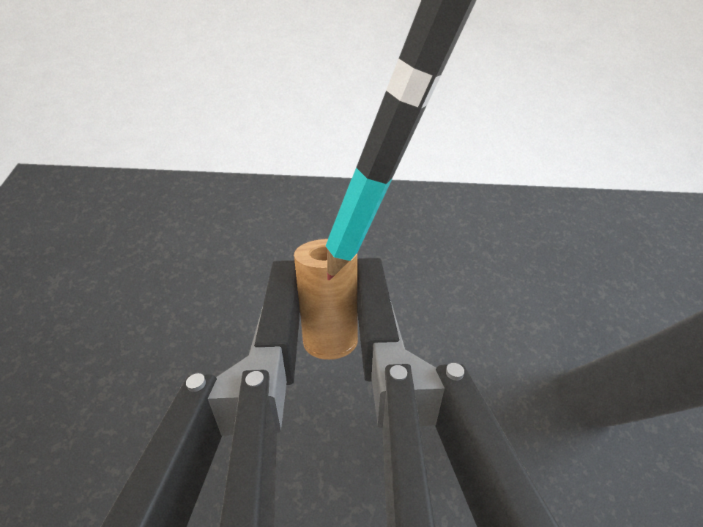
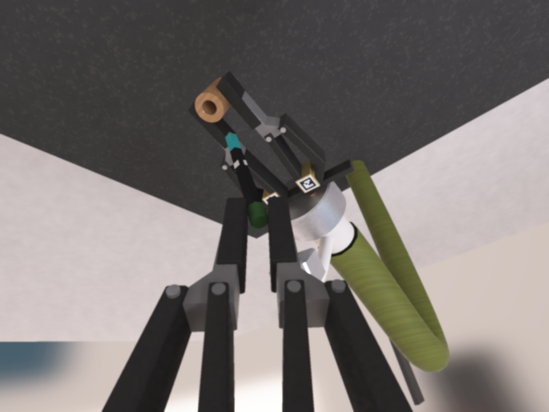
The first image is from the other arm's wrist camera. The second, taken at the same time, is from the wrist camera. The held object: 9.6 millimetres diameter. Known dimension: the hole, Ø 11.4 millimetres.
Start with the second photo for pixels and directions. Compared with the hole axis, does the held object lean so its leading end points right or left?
Left
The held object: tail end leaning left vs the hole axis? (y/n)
No
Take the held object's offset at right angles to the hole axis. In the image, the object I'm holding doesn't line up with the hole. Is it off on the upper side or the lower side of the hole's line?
lower
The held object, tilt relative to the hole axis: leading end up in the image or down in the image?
Down
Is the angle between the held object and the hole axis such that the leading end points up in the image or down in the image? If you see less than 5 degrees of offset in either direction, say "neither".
neither
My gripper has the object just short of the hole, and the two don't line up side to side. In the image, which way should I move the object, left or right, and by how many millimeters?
Left, 15 mm
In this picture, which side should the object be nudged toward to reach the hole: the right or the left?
It should be nudged toward the left.
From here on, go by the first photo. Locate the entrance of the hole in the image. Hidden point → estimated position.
(325, 252)
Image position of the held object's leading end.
(328, 279)
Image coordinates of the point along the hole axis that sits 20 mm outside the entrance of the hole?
(322, 199)
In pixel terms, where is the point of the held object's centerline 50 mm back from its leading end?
(396, 122)
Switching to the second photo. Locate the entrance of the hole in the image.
(209, 108)
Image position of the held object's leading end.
(229, 132)
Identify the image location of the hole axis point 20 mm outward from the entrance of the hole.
(200, 118)
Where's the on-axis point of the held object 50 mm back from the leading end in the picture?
(239, 161)
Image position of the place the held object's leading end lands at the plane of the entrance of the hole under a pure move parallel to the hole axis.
(230, 131)
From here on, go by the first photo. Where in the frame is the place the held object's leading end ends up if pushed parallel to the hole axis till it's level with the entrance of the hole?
(329, 286)
